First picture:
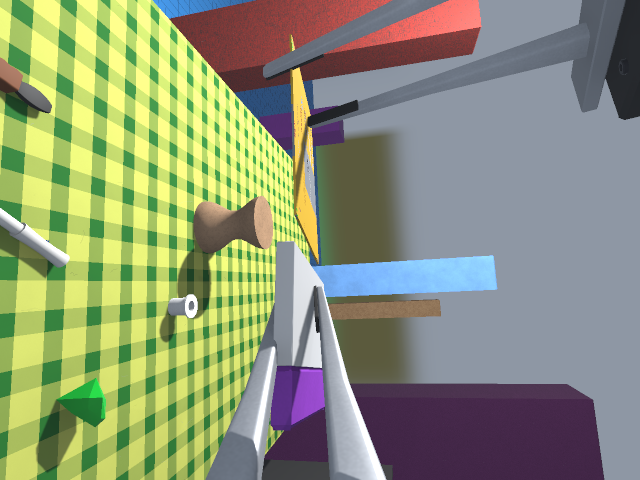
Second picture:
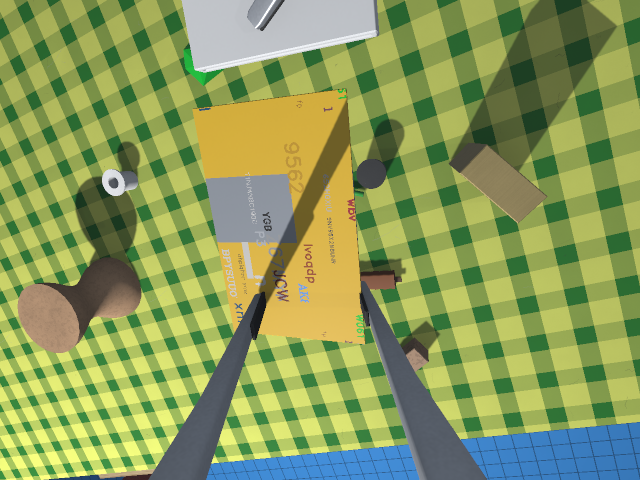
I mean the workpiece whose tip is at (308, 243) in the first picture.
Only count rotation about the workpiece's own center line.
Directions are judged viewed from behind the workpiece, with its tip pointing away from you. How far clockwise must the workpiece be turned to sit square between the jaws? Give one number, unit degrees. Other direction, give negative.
20

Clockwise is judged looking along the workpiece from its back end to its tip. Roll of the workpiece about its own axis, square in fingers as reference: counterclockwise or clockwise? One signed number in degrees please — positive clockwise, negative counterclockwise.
-20

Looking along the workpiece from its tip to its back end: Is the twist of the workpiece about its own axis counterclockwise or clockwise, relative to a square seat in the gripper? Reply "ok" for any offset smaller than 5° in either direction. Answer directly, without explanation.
clockwise
